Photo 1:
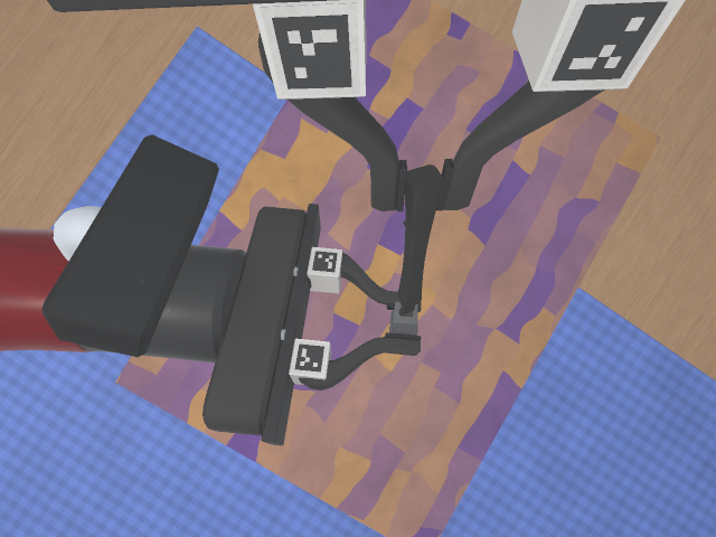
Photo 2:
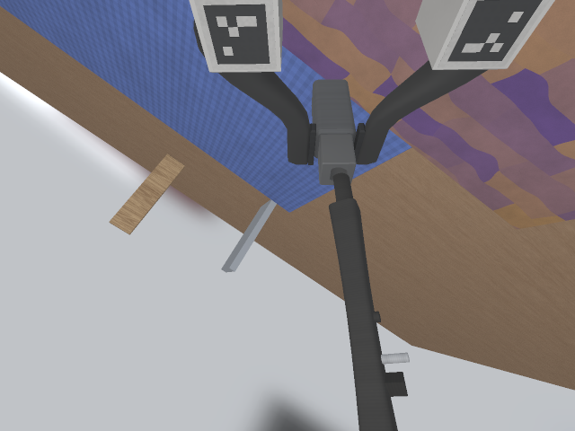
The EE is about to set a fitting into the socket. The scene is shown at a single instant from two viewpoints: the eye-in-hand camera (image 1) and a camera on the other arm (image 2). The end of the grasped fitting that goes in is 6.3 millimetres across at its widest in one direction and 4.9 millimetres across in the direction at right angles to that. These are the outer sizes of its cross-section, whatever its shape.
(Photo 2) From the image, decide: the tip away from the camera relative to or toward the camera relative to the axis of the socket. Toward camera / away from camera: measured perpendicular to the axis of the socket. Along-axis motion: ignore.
Away

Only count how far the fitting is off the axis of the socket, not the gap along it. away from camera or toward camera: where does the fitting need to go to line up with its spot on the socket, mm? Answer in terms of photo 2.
toward camera, 1 mm

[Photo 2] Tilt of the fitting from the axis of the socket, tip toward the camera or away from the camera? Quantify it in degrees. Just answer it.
Away, 1 deg

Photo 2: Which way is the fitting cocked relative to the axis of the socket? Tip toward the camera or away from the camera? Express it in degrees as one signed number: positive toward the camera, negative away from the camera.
-1

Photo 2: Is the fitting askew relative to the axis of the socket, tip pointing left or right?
Left

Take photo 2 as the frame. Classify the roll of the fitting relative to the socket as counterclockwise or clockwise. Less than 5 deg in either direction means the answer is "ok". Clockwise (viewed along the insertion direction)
Counterclockwise

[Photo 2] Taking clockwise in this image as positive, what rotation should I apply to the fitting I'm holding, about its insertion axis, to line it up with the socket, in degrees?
+23°

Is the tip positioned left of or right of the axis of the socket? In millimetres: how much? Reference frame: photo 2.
Right, 1 mm

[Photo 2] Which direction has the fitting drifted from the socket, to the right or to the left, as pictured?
It has drifted to the right.
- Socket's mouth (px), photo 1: (406, 312)
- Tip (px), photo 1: (407, 309)
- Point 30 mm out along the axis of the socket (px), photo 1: (411, 283)
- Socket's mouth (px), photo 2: (337, 174)
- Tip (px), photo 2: (340, 179)
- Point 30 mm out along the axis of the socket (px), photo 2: (345, 256)
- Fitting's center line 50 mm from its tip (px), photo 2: (364, 336)
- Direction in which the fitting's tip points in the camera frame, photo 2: [-0.01, -0.83, 0.56]
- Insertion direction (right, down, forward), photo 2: [0.02, -0.84, 0.54]
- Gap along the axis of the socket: 1 mm
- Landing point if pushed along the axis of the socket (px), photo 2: (339, 176)
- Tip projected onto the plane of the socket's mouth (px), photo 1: (407, 310)
